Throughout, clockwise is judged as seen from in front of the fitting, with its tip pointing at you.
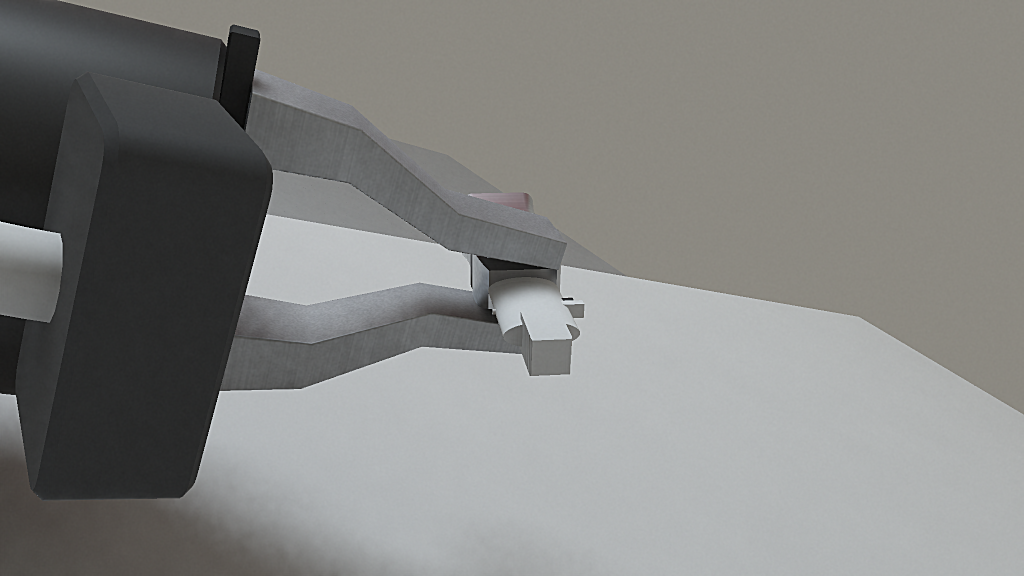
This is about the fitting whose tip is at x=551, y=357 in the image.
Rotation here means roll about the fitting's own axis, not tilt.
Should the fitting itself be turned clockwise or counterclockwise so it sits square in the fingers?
clockwise
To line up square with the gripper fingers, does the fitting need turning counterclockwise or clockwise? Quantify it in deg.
clockwise, 15°
